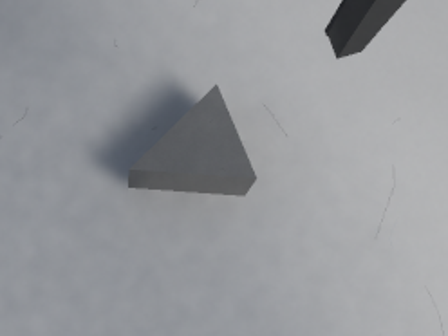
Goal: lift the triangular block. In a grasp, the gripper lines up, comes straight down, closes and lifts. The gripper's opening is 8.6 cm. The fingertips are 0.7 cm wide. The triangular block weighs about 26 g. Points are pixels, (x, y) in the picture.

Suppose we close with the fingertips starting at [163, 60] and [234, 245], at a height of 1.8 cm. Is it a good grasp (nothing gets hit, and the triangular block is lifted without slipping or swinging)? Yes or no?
Yes
